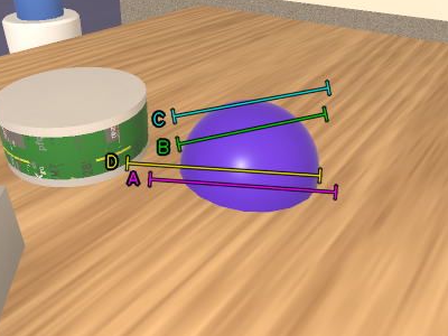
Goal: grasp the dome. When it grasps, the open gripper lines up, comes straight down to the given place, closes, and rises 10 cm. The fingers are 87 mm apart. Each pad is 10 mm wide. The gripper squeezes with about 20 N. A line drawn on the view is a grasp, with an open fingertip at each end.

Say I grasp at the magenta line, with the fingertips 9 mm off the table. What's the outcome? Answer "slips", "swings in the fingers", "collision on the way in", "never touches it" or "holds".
slips
